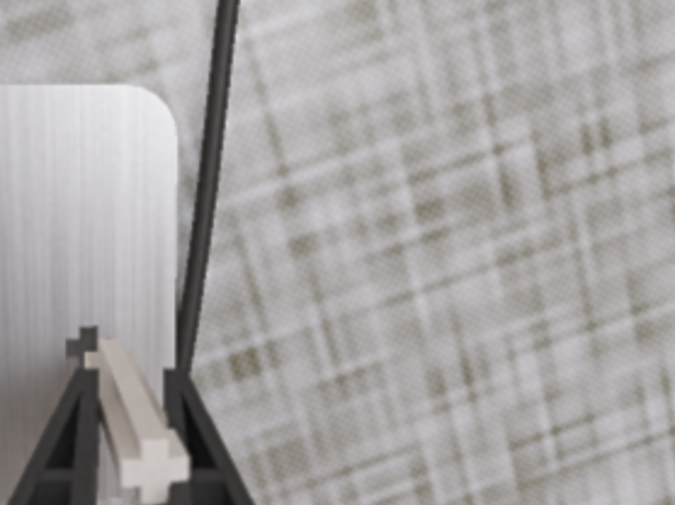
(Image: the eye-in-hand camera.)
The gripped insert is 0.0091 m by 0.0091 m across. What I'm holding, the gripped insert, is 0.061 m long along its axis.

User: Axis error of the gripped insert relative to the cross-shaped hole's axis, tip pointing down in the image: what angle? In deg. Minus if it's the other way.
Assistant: 0

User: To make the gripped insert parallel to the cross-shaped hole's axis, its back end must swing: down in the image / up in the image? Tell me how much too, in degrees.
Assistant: 0 degrees

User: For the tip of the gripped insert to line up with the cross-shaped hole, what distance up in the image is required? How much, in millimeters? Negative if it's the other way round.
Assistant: 0.6

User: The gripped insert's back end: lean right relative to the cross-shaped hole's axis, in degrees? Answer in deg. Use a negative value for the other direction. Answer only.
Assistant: 0
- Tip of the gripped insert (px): (108, 360)
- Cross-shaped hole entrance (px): (88, 348)
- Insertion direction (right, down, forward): [-0.12, -0.26, 0.96]
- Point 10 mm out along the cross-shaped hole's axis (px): (92, 360)
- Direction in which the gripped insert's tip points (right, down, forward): [-0.12, -0.26, 0.96]

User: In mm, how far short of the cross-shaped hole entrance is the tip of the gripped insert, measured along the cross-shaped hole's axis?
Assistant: Unclear from nearly end-on: roughly 0 to 11 mm. A look from the side would help.
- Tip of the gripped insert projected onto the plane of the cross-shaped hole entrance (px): (104, 350)
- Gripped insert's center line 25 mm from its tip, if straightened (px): (122, 396)
